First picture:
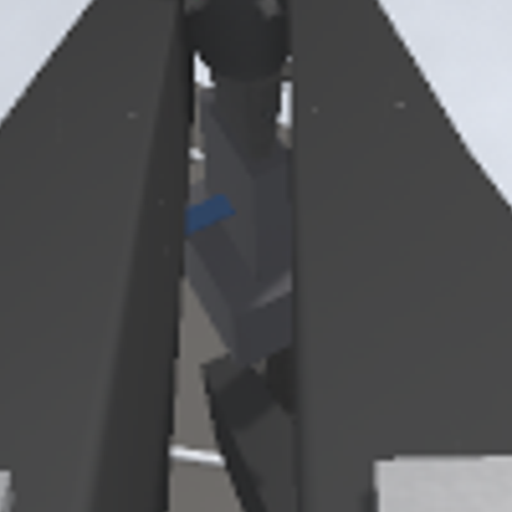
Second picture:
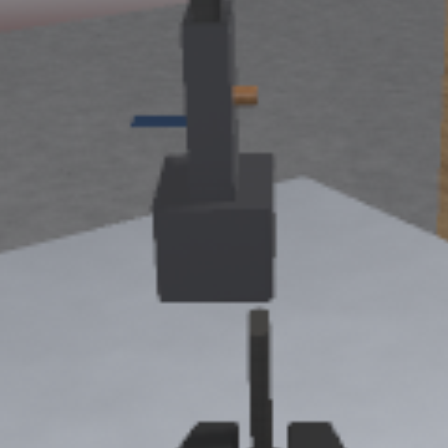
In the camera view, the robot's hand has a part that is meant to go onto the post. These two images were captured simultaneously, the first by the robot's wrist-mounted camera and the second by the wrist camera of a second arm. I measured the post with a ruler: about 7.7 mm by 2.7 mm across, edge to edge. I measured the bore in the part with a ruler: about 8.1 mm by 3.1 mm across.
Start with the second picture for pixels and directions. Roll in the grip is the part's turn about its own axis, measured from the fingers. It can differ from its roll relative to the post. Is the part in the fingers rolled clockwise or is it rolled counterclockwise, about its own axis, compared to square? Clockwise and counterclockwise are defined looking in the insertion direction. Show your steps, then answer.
Across its leading end, its midline runs from (164, 270) to (275, 269)
Square in the fingers, that would run from (172, 260) to (268, 280)
So it's rolled about 27° counterclockwise
Final answer: Counterclockwise
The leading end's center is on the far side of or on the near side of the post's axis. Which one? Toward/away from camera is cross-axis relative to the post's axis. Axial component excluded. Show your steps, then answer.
The second picture: leading end at (219, 270), post at (258, 322)
The first picture: leading end at (254, 286), post at (281, 295)
Let g be the gap along the axis, d the offset away from the second picture's camera, and s the offset to the right in the second picture
s ≈ -4.7 mm
In the second picture it looks 6.6 mm out along the axis: 0.89 g + 0.46 d + 0.01 s = 6.6
In the first picture it looks -3.2 mm across the axis (right is positive): -0.49 d + 0.87 s = -3.2
Solving: g = 8.4 mm, d = -1.8 mm
Final answer: Near side
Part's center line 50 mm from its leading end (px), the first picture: (239, 17)
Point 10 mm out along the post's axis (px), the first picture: (280, 251)
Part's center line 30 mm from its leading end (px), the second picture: (209, 29)
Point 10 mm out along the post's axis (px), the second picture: (256, 250)
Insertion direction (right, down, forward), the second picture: [0.01, 0.88, 0.47]
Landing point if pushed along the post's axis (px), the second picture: (222, 329)
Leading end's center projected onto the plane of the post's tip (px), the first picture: (256, 323)
